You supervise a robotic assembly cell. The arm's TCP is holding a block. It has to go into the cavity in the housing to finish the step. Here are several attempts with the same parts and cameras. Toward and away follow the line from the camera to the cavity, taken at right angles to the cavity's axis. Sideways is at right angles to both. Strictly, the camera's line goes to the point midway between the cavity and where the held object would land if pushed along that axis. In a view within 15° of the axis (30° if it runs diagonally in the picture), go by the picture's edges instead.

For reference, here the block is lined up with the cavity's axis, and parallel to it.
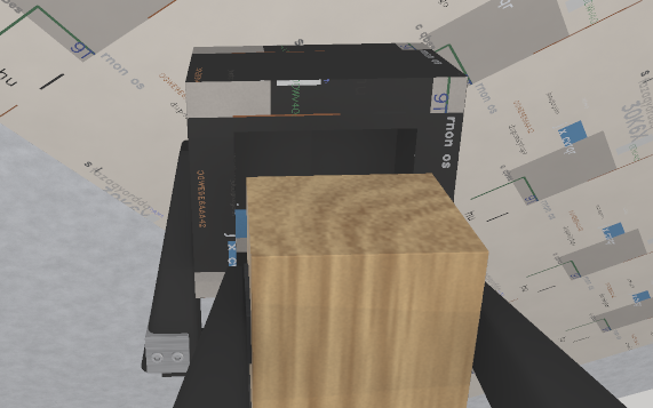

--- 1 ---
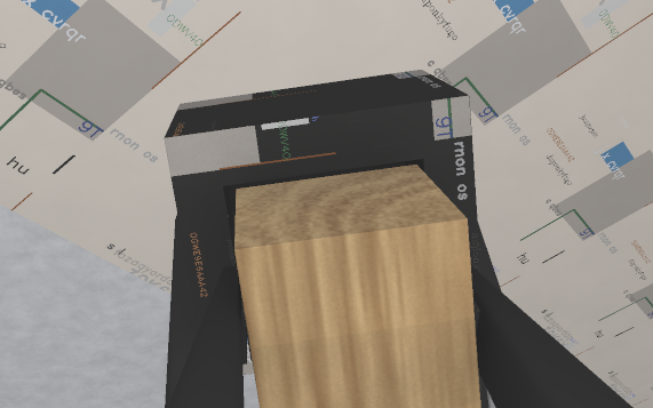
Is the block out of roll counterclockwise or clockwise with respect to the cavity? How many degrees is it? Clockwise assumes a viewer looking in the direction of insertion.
0 deg
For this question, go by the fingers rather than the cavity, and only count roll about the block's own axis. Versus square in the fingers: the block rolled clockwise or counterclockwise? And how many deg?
7 deg counterclockwise
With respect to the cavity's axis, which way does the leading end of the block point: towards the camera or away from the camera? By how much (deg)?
0 deg
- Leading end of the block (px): [335, 259]

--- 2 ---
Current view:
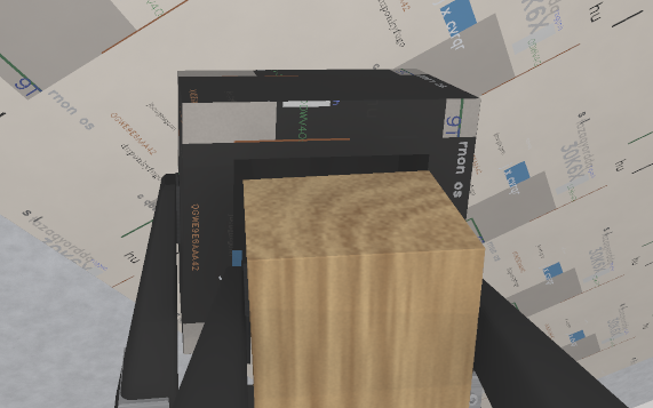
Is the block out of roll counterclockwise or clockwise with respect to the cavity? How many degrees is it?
4 deg counterclockwise
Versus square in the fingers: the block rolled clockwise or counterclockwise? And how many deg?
2 deg counterclockwise
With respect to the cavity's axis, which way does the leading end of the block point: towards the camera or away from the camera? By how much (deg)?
1 deg towards
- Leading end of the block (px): [335, 254]

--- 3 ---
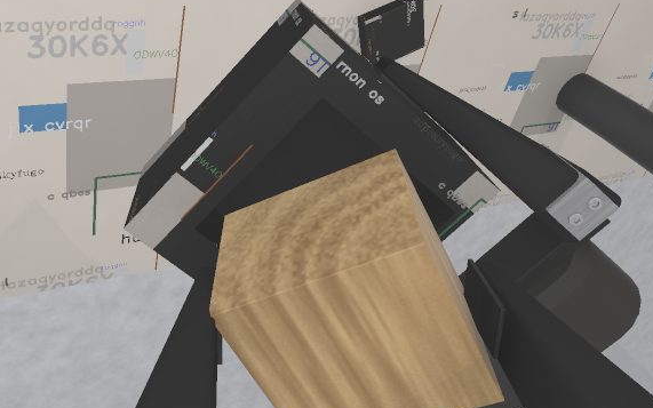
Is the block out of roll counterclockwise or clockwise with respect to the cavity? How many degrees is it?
20 deg clockwise
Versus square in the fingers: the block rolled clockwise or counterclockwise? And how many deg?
28 deg counterclockwise
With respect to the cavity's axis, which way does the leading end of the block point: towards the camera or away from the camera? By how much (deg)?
5 deg towards
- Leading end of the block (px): [344, 250]

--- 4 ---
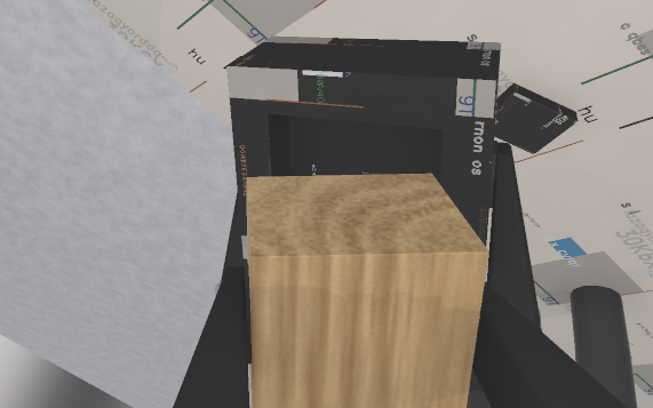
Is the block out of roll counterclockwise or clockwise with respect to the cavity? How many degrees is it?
3 deg clockwise
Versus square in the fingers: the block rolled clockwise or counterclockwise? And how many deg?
0 deg
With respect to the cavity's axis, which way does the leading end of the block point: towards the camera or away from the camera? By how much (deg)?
10 deg away
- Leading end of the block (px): [335, 254]

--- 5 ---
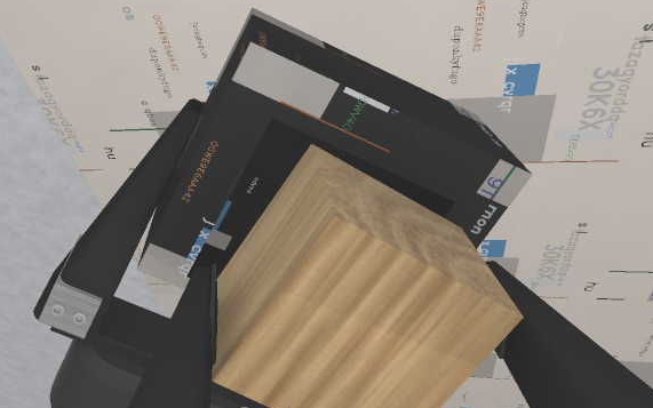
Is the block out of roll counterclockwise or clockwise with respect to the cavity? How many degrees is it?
6 deg clockwise
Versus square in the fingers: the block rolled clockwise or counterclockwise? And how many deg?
32 deg clockwise
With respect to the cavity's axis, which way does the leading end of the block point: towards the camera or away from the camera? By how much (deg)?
1 deg away
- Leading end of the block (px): [336, 254]

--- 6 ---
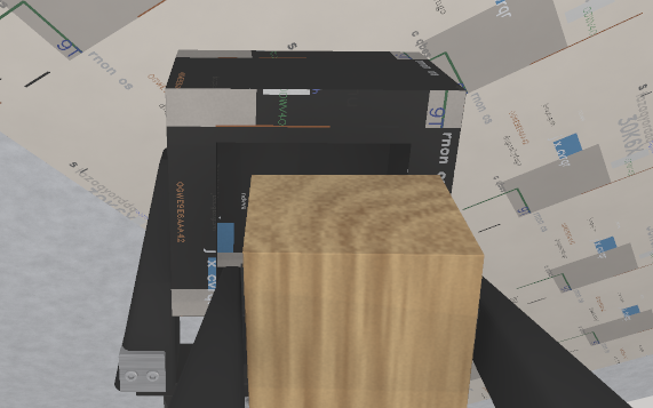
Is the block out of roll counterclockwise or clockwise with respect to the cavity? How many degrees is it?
3 deg counterclockwise
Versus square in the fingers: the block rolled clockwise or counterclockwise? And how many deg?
1 deg counterclockwise
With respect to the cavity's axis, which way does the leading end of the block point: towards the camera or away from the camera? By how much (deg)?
1 deg away
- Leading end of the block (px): [342, 254]
